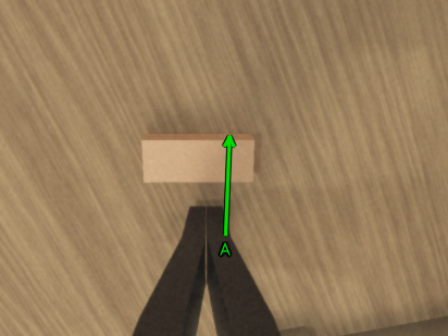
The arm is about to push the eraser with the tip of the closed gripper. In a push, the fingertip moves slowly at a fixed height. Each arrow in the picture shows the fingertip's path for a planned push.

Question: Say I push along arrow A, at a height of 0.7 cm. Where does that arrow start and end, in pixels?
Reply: From (225, 234) to (229, 136)

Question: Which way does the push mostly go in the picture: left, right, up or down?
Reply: up

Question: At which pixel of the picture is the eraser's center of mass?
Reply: (198, 157)

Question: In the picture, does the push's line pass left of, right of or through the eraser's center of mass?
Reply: Right of it

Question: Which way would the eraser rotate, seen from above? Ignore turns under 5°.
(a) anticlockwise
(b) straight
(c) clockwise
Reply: a
